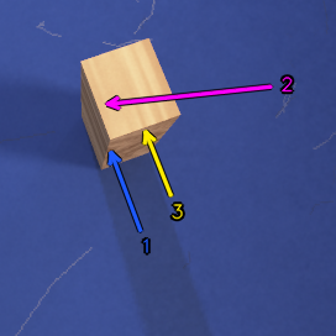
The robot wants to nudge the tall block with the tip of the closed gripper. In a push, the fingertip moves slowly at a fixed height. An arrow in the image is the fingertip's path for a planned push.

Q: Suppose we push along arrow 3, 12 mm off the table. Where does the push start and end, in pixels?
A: From (170, 195) to (145, 132)

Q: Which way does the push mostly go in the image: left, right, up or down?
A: up

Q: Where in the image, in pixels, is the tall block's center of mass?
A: (120, 115)

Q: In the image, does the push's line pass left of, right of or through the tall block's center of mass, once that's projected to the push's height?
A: Right of it

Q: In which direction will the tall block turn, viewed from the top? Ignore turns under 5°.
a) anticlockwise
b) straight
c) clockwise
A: a
